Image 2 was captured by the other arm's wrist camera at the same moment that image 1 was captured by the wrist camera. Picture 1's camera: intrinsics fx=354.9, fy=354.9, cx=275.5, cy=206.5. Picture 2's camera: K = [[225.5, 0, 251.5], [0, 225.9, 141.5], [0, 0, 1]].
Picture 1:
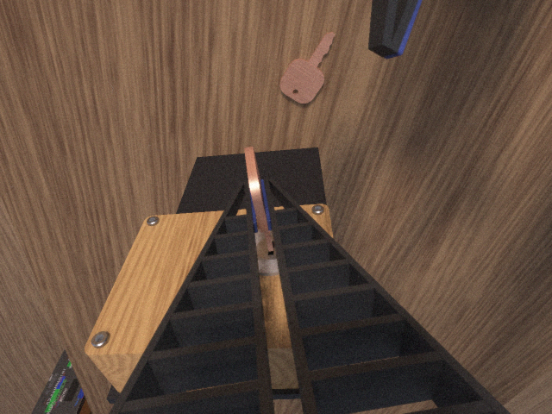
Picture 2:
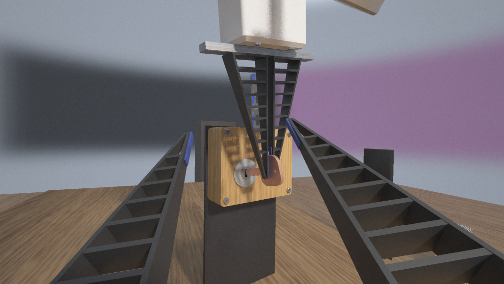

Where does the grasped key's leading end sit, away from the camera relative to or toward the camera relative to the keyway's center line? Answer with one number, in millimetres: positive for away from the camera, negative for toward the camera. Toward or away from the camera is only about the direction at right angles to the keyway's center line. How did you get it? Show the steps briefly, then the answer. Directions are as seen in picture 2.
Picture 2: tip at (246, 173), keyway at (246, 173)
Picture 1: tip at (270, 247), keyway at (271, 248)
Let g be the gap along the axis, d the offset away from picture 2's camera, and s the offset downward in picture 2
s ≈ -0.1 mm
In picture 2 it looks 0.3 mm out along the axis: 0.58 g + 0.82 d = 0.3
In picture 1 it looks -0.1 mm across the axis (right is positive): -0.92 d + 0.4 s = -0.1
Solving: g = 0.4 mm, d = 0.1 mm
Final answer: 0.1
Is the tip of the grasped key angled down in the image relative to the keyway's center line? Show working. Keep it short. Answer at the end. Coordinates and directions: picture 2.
Tip at (246, 173)
50 mm back along its center line: (280, 169)
If it were straight, that would be at (280, 180)
The difference has a component of 10.8 px up in the image
At about 1.2 px/mm, that's 10.8 / 1.2 = 9.0 mm
Its rear end leans asin(9.0 / 50) = 10° that way, so its tip points down in the image
Final answer: yes
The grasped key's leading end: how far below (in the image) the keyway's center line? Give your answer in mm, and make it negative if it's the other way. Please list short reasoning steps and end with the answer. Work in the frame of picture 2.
Tip at (246, 173), keyway at (246, 173)
Gap along the axis ≈ 0.4 mm
Pushed straight in, it lands at (246, 172)
Its miss has a component of 0.1 px up in the image
Scale that way ≈ 0.99 px/mm
Offset = 0.1 / 0.99 = 0.1 mm
Final answer: -0.1
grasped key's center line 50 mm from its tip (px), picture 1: (250, 163)
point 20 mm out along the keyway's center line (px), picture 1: (265, 213)
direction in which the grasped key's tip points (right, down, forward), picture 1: [0.12, 0.65, 0.75]
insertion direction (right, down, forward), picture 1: [0.10, 0.78, 0.62]
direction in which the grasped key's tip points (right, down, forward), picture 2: [-0.59, 0.16, 0.79]
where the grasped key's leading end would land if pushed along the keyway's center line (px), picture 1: (271, 248)
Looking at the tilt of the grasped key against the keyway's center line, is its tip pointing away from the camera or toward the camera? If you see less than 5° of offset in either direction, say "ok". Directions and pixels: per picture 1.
away
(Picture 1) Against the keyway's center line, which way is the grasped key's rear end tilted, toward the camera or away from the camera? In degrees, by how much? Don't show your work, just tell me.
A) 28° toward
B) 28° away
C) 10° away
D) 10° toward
D
